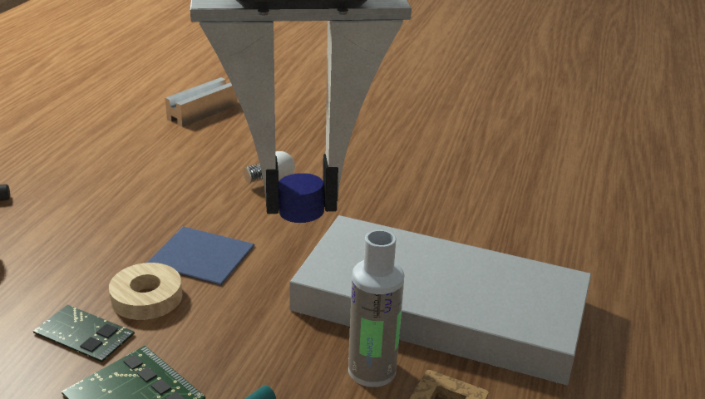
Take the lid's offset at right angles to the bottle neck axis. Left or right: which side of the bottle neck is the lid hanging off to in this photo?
left

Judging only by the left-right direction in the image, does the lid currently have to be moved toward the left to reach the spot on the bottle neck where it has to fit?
No

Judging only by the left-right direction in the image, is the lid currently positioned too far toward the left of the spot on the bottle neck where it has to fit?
Yes

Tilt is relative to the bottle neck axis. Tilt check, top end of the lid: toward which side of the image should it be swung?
Right

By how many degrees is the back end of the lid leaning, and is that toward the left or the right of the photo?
3°, toward the left.

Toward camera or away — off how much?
8.5 mm toward the camera.

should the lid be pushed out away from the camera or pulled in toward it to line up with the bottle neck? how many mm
pushed out away from the camera, 8.5 mm
